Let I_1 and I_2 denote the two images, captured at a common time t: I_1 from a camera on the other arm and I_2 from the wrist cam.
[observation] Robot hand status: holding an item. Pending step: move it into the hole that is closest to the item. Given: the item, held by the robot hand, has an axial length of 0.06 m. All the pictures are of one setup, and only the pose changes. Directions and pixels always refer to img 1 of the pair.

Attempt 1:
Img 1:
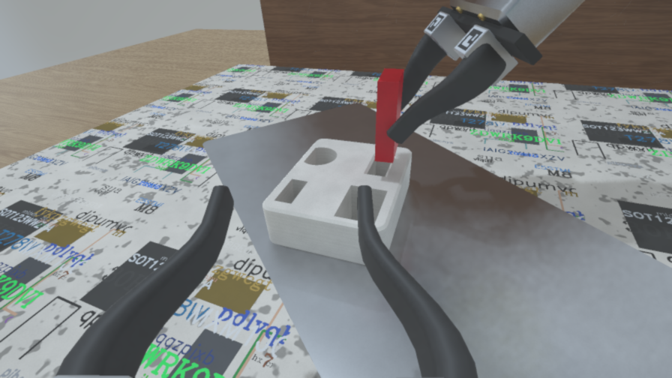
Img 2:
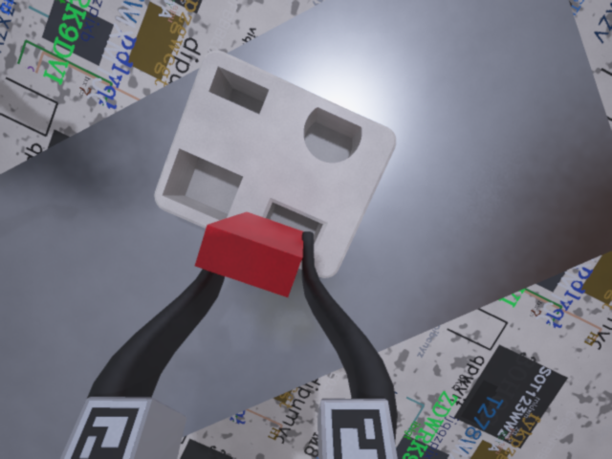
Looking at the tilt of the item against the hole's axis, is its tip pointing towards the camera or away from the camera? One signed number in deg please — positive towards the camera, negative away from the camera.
+0.2

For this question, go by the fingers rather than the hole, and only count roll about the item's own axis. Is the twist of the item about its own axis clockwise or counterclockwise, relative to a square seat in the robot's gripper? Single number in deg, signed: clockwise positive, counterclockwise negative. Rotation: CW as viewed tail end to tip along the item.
+19.5

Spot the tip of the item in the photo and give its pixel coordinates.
(386, 152)

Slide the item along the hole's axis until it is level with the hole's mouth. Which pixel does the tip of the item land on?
(386, 170)

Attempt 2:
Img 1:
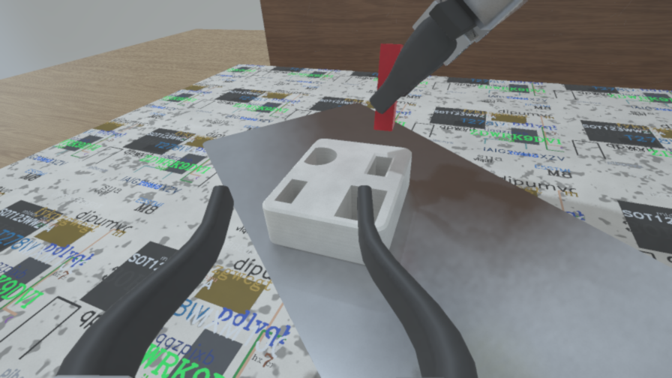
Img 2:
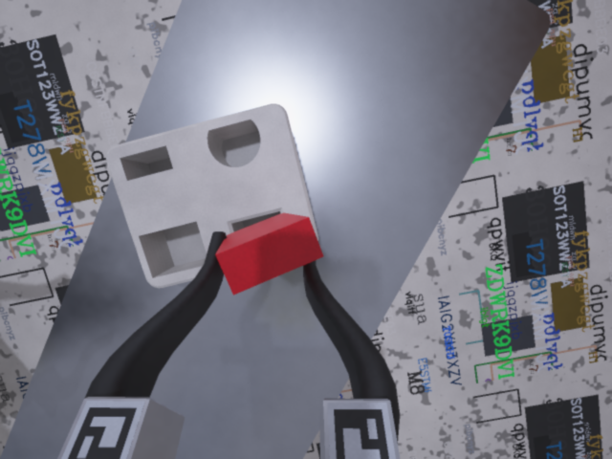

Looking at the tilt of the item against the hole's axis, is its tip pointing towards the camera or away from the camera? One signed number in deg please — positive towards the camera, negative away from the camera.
+11.8

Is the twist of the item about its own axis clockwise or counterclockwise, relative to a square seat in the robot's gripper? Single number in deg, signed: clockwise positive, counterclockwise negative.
-20.8

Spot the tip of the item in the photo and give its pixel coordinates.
(384, 126)

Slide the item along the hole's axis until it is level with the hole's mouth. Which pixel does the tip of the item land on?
(383, 160)

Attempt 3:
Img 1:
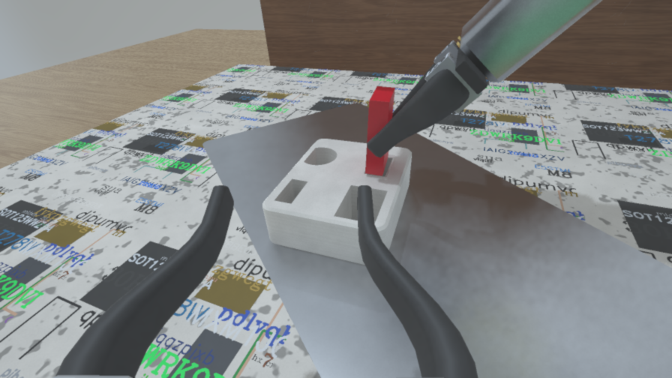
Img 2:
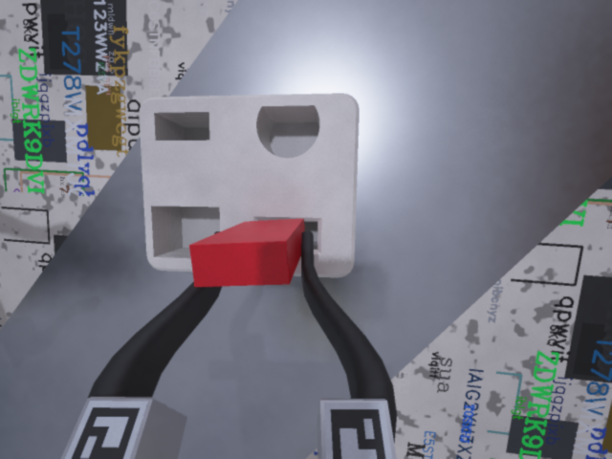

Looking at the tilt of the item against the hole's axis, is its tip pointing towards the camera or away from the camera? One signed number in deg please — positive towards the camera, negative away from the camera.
-0.2

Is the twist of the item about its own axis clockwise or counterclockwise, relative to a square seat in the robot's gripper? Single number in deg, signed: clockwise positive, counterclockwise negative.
-3.4

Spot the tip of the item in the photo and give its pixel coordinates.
(377, 164)

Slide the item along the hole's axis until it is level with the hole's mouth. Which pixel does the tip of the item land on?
(377, 167)

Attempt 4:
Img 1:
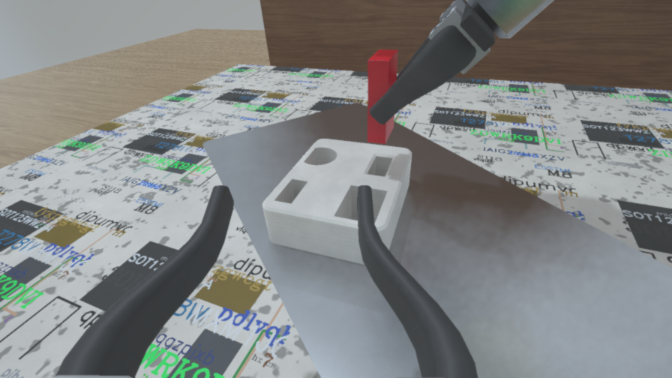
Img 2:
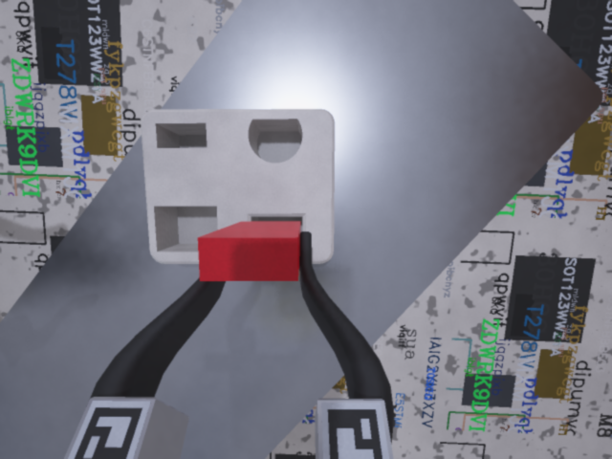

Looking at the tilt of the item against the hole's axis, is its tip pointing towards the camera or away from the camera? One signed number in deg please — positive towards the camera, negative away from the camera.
+0.1

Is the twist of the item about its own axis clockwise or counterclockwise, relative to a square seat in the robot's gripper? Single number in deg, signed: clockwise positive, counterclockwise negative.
0.0

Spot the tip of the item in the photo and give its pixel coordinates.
(381, 134)

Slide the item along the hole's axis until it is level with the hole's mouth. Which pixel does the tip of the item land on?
(380, 164)
